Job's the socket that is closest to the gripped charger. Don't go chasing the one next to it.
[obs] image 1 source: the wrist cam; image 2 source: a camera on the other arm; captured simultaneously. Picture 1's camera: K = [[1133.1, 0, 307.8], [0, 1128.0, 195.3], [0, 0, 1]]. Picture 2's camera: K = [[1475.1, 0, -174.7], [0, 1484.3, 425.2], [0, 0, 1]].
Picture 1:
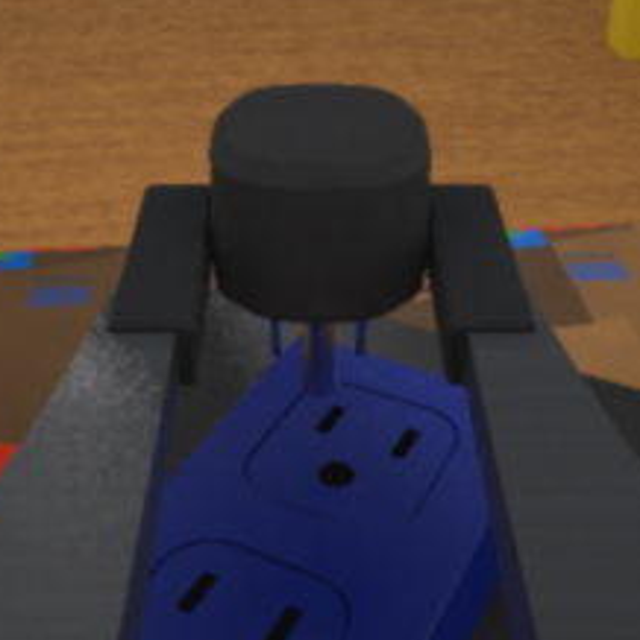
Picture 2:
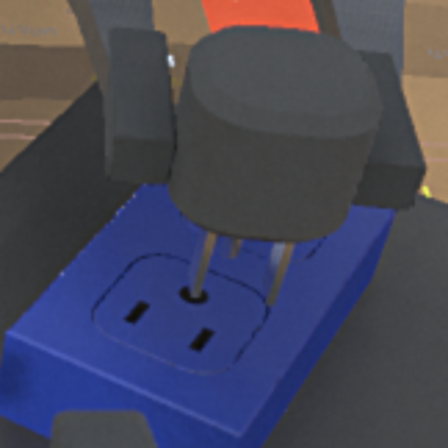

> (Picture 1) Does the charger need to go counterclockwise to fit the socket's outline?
No
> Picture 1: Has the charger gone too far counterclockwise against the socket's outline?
Yes
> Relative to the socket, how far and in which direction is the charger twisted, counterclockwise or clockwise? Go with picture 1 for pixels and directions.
It's twisted 27.2° counterclockwise.
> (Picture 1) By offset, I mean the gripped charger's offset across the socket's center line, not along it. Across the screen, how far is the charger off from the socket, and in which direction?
5.5 mm to the left
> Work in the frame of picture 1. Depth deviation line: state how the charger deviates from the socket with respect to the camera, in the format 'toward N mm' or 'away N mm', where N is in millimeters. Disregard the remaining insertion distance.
away 4.1 mm
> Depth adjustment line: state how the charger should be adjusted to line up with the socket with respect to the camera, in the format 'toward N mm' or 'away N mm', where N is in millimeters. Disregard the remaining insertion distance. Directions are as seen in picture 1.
toward 4.1 mm
